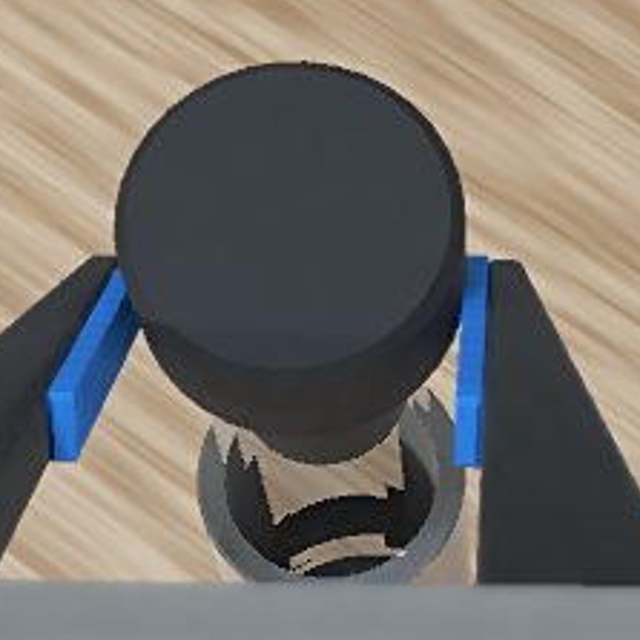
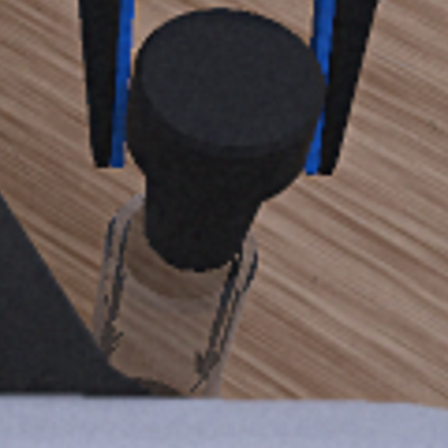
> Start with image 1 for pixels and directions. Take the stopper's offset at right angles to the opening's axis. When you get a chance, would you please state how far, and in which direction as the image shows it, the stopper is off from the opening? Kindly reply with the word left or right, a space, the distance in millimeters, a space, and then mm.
right 0.7 mm

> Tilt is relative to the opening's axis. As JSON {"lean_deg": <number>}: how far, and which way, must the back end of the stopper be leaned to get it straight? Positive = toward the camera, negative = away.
{"lean_deg": -2}

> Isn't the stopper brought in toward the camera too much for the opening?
No

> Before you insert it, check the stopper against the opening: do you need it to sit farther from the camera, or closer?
Closer

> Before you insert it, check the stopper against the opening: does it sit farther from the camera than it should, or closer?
Farther
